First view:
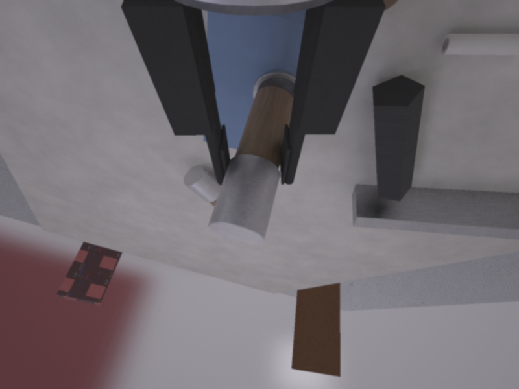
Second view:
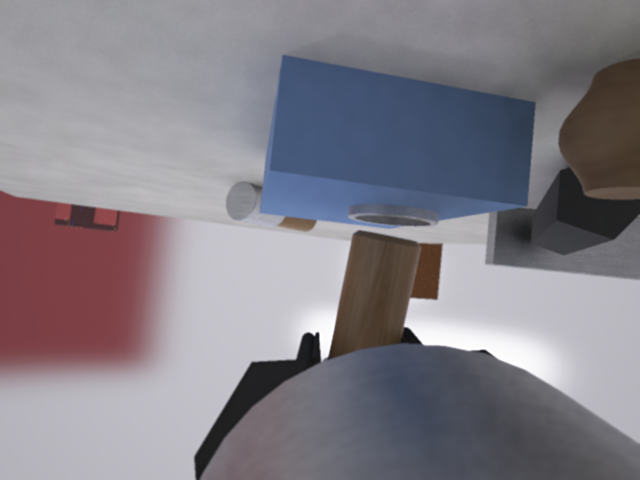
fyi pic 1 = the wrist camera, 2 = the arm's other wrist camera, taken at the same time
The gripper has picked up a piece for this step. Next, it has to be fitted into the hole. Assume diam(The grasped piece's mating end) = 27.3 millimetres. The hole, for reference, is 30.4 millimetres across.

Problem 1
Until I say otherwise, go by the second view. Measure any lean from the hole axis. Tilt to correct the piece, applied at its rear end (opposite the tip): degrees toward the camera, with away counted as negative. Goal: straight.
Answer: 5°
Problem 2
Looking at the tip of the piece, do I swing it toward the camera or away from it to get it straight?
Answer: Away
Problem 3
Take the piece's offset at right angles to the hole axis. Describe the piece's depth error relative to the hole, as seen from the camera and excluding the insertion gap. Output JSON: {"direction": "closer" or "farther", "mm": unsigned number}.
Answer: {"direction": "closer", "mm": 2}
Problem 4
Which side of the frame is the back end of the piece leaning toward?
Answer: Left
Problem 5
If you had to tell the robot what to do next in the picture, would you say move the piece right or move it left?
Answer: I'd say move it right.
